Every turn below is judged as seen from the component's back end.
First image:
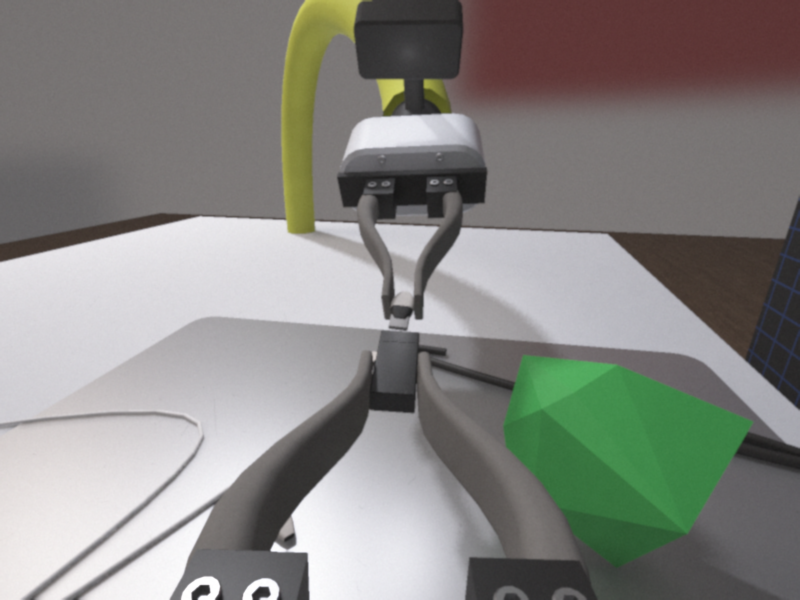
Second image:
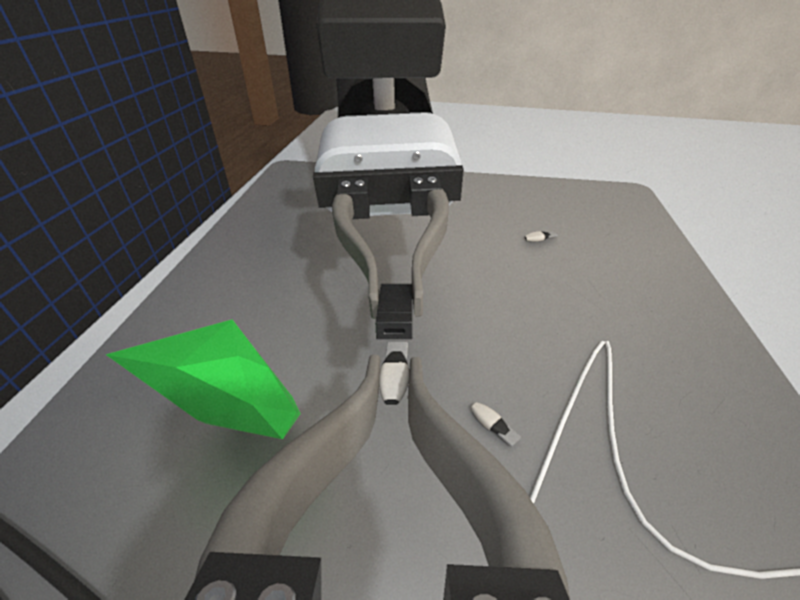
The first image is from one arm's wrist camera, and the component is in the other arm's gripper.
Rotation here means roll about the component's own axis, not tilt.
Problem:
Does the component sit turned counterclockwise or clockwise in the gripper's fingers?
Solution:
counterclockwise
